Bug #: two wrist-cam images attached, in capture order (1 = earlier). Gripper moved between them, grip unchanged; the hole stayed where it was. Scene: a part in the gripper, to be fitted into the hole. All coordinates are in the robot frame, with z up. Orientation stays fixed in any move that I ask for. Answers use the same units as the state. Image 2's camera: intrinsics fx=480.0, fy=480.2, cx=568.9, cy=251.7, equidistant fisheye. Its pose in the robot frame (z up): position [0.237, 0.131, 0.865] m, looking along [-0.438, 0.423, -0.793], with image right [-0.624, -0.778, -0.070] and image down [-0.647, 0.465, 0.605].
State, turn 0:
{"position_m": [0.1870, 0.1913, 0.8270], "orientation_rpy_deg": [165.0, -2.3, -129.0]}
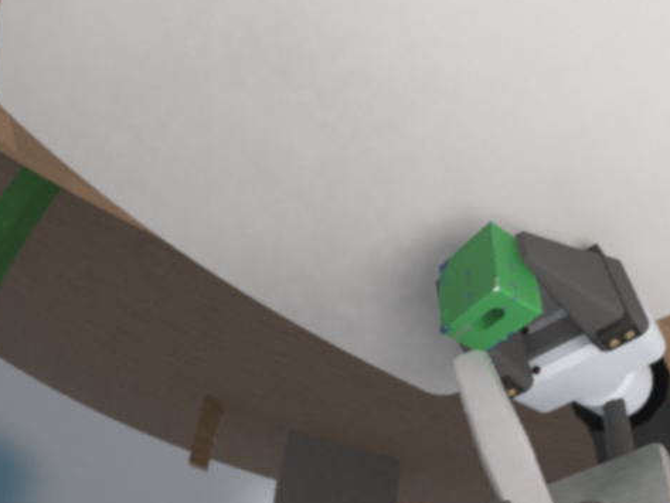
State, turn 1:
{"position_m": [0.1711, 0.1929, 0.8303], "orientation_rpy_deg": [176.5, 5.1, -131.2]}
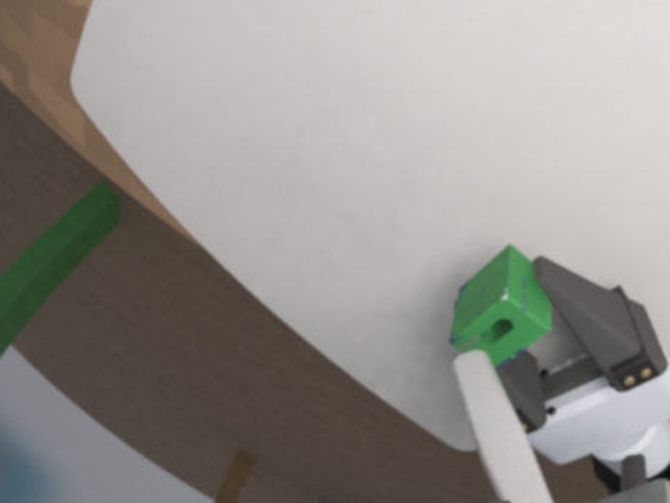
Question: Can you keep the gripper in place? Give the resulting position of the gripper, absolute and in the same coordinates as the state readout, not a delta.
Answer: [0.1711, 0.1929, 0.8303]
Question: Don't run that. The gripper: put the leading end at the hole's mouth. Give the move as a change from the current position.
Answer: [-0.0100, 0.0019, -0.0193]
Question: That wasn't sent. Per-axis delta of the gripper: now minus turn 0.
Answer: [-0.0159, 0.0016, 0.0033]
